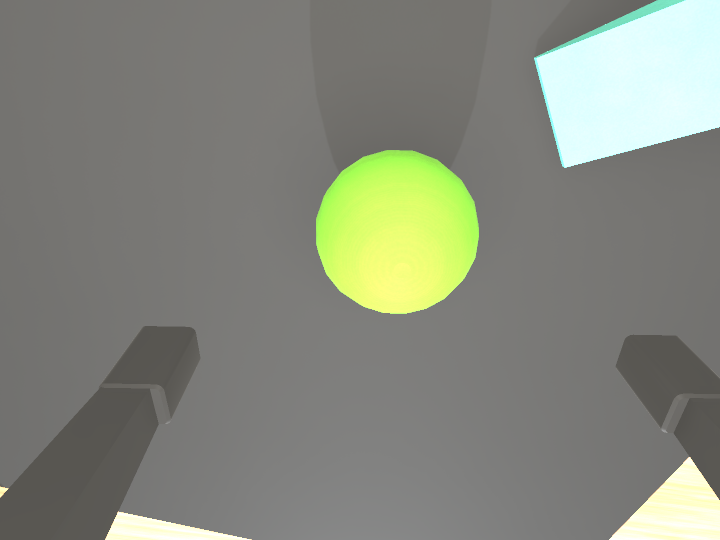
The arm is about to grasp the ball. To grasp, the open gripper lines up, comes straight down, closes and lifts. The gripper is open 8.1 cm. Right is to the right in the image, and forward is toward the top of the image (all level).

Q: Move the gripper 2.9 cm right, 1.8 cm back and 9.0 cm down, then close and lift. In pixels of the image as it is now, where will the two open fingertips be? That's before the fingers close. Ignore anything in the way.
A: [356, 239] and [568, 243]

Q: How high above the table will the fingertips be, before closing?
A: 4.1 cm

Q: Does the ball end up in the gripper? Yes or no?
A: No

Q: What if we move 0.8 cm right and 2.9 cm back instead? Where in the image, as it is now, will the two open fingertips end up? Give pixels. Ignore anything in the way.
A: [254, 451] and [618, 458]

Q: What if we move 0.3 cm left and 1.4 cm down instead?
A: [204, 304] and [575, 311]

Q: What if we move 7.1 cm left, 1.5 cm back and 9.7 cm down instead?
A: [101, 225] and [307, 229]

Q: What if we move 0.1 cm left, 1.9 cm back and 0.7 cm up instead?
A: [196, 442] and [602, 449]

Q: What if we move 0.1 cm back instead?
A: [199, 347] and [617, 354]

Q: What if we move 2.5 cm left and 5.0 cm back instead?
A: [129, 510] and [462, 515]

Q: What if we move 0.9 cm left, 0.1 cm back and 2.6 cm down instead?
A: [195, 280] and [528, 286]
